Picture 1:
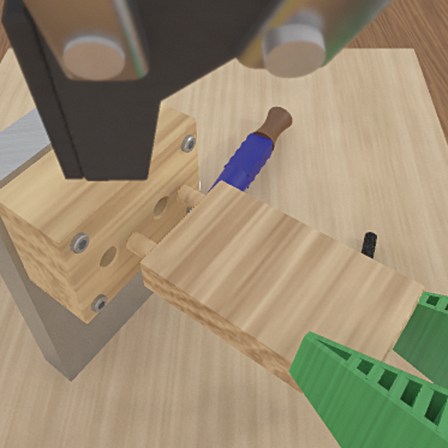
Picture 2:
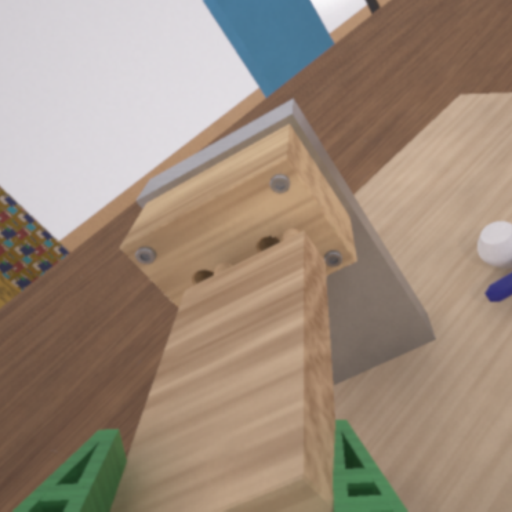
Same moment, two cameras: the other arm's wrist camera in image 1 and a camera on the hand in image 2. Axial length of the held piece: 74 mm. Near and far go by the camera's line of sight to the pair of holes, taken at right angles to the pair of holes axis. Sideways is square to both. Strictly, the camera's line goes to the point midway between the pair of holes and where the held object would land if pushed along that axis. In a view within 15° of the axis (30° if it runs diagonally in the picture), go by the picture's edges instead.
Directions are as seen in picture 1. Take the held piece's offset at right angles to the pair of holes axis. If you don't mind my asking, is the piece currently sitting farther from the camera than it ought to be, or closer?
farther
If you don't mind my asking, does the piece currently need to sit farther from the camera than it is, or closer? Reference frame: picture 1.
closer
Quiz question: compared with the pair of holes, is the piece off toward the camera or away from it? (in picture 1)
Away from it
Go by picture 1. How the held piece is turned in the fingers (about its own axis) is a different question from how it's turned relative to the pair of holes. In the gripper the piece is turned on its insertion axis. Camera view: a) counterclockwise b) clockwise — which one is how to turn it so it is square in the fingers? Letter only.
b
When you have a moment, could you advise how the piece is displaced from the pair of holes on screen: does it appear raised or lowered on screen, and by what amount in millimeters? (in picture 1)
Raised, 7.6 mm
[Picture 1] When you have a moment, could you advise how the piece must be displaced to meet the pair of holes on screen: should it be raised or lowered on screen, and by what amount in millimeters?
Lowered, 7.6 mm
